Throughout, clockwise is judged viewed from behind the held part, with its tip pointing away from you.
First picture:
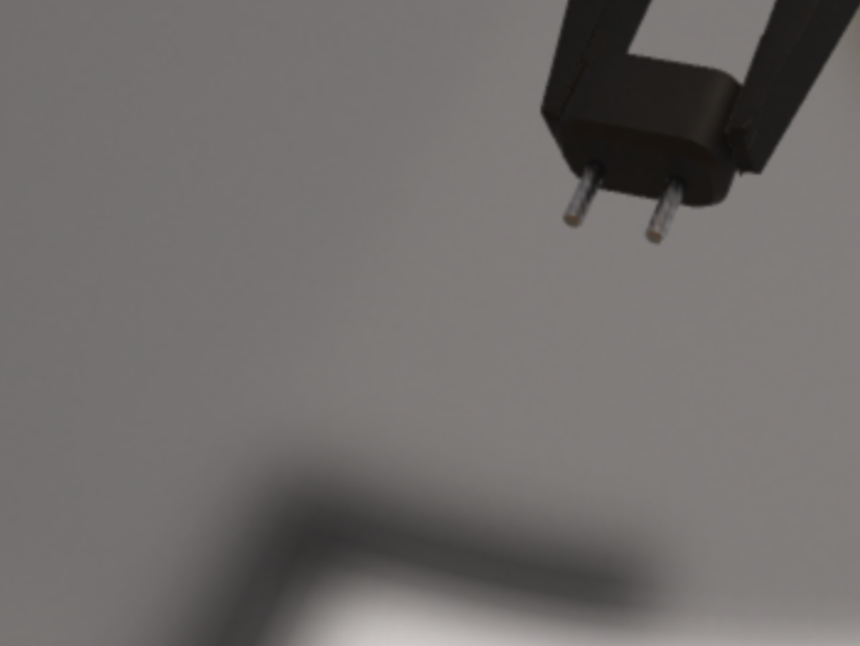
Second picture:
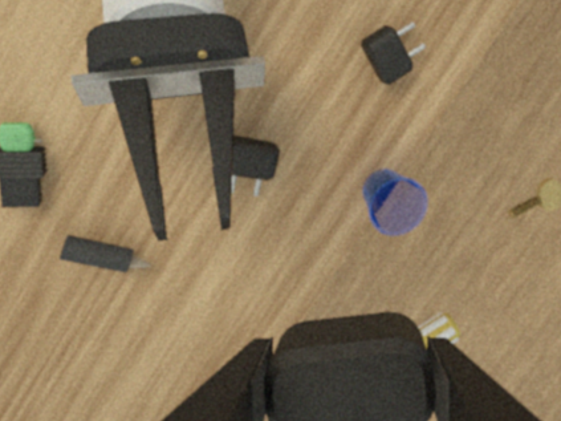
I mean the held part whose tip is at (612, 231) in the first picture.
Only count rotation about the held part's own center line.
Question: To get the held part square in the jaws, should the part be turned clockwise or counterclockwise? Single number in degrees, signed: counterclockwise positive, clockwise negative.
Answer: -6.3

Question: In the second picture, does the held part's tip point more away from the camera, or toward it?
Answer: away

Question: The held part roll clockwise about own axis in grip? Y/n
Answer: no
